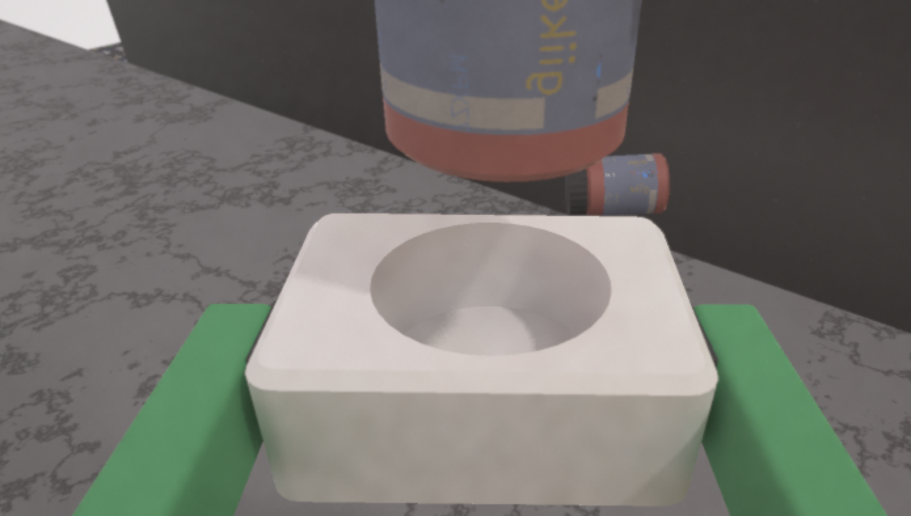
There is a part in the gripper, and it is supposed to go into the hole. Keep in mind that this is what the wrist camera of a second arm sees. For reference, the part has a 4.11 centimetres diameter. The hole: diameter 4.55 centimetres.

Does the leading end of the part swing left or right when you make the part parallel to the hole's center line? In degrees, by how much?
0 deg
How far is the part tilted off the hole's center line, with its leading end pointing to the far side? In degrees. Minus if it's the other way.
0
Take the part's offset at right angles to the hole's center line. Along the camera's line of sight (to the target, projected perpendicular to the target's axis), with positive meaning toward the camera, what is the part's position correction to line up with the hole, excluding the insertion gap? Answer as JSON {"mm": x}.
{"mm": 6.5}
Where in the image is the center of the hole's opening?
(491, 279)
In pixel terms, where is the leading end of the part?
(505, 136)
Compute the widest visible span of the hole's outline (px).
241 px
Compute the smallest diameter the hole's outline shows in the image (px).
132 px
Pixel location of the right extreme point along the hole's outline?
(610, 281)
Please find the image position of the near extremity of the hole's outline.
(489, 355)
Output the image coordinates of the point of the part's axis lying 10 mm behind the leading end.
(506, 78)
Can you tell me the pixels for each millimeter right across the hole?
5.3
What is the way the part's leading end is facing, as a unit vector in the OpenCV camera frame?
[-0.01, 0.81, 0.59]
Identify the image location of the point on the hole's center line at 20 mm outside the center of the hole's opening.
(491, 183)
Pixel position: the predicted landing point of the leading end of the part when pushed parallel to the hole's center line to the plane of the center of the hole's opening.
(502, 262)
